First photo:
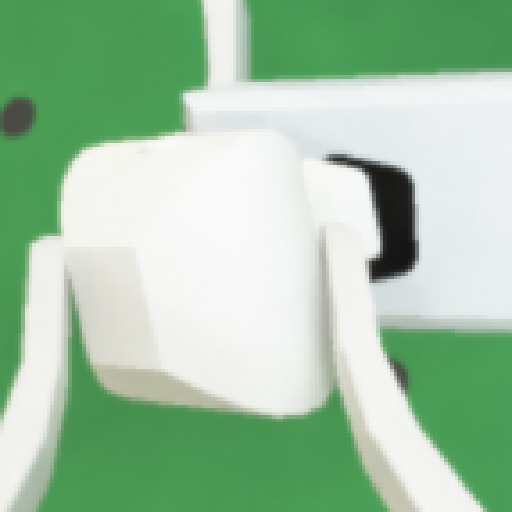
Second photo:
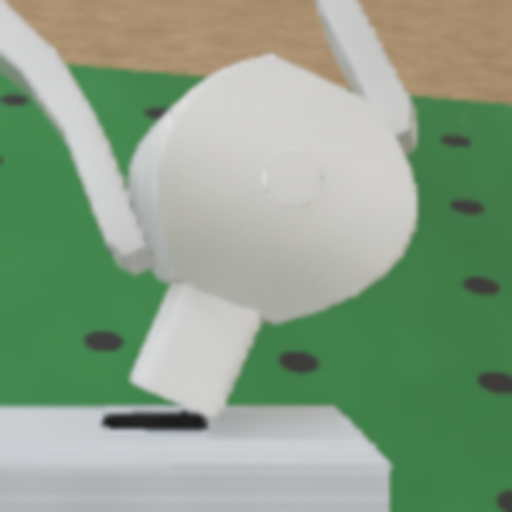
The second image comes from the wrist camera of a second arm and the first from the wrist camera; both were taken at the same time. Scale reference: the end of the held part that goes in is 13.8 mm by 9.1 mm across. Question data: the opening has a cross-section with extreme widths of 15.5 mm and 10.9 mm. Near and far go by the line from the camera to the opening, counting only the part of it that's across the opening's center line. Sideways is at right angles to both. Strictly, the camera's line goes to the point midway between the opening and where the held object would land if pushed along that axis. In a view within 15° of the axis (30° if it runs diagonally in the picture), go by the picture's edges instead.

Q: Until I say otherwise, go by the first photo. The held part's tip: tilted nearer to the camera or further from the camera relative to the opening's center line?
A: nearer
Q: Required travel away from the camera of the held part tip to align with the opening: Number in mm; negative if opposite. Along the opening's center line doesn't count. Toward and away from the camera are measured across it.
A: -1
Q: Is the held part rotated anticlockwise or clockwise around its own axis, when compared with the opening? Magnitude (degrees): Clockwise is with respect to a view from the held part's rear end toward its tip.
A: anticlockwise, 6°
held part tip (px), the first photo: [345, 213]
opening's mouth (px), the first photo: [368, 221]
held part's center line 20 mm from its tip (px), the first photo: [225, 261]
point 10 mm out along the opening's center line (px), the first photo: [342, 237]
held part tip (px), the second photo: [170, 399]
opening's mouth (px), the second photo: [153, 420]
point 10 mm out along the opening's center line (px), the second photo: [153, 330]
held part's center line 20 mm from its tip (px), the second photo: [245, 230]
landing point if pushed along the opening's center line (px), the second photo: [170, 422]
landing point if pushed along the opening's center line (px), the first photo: [352, 209]
